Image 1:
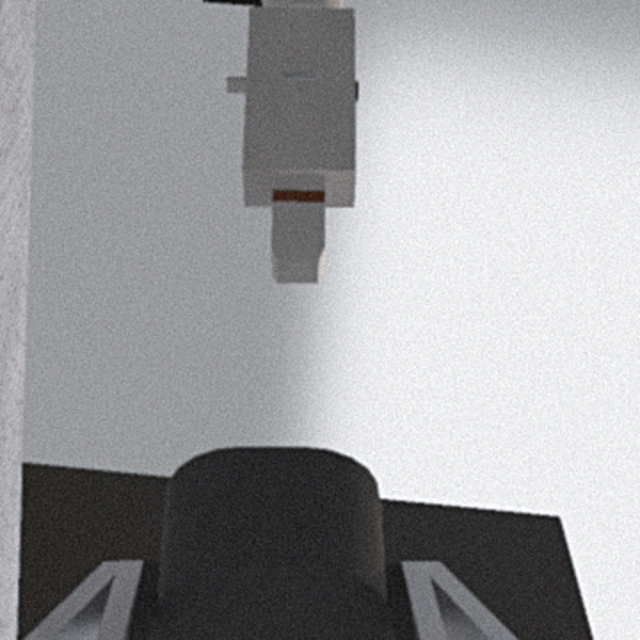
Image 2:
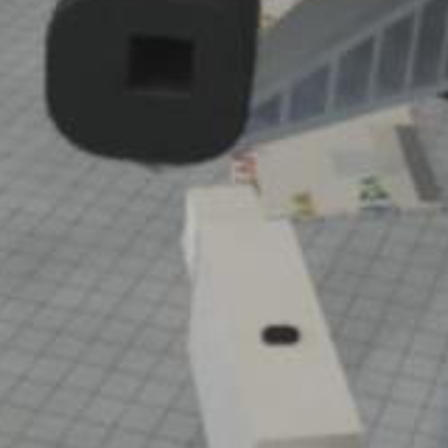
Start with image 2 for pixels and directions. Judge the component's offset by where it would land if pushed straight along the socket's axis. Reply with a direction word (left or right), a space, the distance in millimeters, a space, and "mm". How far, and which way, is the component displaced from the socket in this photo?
right 8.9 mm
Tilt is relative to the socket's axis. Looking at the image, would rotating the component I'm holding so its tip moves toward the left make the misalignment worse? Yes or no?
Yes
